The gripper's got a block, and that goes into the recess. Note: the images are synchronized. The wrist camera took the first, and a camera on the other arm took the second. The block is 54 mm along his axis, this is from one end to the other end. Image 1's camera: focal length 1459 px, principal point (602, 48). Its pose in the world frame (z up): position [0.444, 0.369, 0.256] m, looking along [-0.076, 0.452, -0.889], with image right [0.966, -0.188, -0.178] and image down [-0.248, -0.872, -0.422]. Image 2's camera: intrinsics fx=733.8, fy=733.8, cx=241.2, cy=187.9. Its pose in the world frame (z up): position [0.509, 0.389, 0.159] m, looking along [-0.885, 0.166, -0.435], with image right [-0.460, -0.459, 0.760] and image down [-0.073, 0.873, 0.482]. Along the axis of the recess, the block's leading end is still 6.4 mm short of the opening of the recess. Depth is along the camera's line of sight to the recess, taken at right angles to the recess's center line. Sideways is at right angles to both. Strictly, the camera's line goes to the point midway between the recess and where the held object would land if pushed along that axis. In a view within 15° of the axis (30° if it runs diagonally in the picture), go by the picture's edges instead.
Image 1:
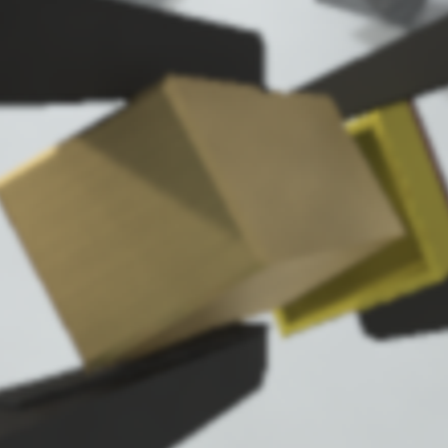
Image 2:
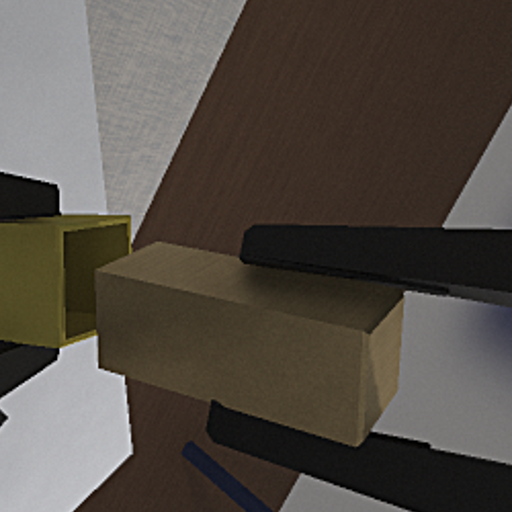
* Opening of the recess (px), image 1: (329, 226)
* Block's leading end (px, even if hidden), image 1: (302, 203)
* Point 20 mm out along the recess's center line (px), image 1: (287, 255)
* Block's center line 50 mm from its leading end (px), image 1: (141, 222)
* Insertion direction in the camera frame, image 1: [0.07, -0.05, 1.00]
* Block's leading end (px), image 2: (125, 301)
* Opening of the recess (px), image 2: (98, 277)
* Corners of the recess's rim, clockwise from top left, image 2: (63, 231), (128, 222), (130, 317), (65, 339)
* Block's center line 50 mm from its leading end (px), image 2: (364, 360)
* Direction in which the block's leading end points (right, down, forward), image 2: [-0.88, -0.13, 0.46]
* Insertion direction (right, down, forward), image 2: [-0.89, -0.01, 0.46]
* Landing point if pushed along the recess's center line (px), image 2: (100, 299)
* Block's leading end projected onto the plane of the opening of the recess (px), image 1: (315, 196)
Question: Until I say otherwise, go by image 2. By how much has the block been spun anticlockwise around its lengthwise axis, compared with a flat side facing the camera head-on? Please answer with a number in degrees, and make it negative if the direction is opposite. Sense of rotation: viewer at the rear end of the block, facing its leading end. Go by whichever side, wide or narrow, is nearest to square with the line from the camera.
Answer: 28
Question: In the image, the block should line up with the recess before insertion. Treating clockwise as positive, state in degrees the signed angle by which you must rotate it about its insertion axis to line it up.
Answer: +9°
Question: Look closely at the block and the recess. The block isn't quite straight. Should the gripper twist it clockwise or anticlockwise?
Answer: clockwise
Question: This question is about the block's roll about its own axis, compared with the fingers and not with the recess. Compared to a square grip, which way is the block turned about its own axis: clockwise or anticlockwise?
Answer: Anticlockwise
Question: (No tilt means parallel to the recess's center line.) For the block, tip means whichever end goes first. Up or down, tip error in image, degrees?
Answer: Up 7°
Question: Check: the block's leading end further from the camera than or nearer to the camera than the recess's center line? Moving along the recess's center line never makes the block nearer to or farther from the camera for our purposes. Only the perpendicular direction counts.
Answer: Further
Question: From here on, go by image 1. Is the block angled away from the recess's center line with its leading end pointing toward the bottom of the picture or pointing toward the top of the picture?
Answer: Down
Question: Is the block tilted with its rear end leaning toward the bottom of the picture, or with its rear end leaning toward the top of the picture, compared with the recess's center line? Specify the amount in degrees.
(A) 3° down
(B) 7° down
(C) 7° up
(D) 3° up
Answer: C
